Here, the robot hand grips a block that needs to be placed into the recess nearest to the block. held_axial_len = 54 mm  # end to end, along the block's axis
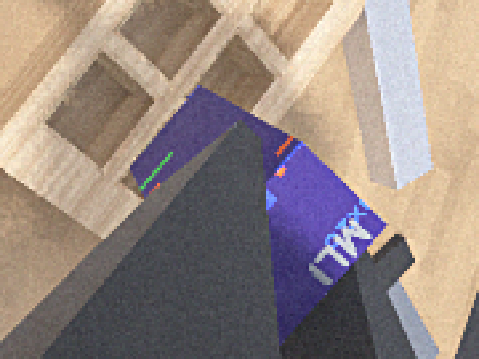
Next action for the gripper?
Tilt the block's rear end 7° toward the top of the picture and 13° away from the viewer, pivoting on its tip. Move the block 1.0 mm toward the top of the picture and 2.7 mm toward the viewer. Then slide it straight in.
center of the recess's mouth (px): (104, 111)
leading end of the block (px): (195, 153)
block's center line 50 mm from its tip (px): (280, 239)
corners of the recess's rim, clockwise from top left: (105, 50), (158, 100), (104, 169), (46, 124)
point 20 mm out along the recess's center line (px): (135, 123)
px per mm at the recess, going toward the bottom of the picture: 4.0
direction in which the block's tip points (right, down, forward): [-0.31, -0.34, 0.88]
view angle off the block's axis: 17°
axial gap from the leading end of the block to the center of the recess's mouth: 45.7 mm
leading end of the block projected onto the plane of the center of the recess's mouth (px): (113, 119)
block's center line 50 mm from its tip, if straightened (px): (364, 222)
